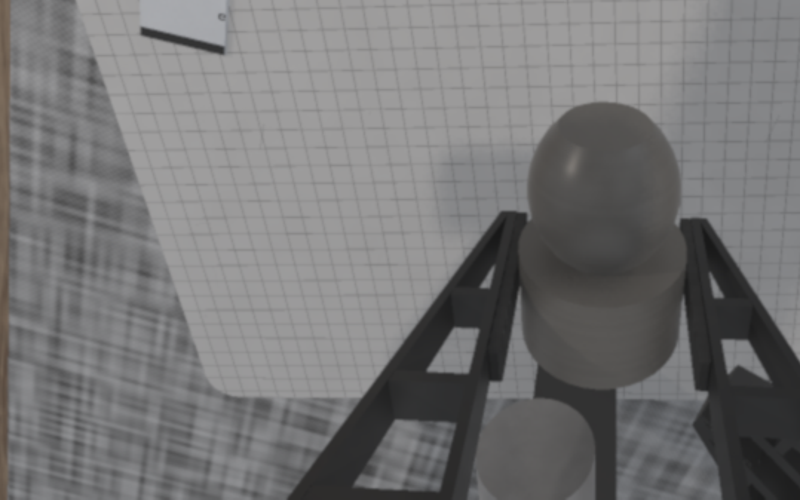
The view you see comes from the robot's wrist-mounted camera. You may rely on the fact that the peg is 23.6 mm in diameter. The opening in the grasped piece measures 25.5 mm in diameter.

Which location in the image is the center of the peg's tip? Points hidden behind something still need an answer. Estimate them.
[535, 449]
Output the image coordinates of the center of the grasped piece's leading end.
[600, 321]
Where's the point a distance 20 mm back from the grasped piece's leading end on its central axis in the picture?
[602, 248]
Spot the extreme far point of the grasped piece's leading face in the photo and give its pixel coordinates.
[595, 266]
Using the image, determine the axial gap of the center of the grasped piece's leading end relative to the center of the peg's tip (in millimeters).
14.8
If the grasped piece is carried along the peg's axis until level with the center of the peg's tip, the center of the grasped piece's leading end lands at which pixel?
[600, 372]
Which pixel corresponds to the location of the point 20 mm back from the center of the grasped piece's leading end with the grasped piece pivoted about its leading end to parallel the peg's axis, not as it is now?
[600, 245]
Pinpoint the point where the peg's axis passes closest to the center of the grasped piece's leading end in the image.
[532, 394]
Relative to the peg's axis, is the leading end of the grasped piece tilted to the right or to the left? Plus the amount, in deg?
1 deg left
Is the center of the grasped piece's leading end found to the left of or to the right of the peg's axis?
right
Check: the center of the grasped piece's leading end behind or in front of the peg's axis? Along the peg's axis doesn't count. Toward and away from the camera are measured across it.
behind
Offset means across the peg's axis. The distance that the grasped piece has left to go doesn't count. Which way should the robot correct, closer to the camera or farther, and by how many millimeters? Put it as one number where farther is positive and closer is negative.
-17.7 mm
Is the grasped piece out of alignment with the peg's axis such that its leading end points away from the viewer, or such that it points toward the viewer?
away
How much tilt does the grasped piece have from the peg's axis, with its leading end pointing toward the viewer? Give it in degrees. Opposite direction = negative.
-3
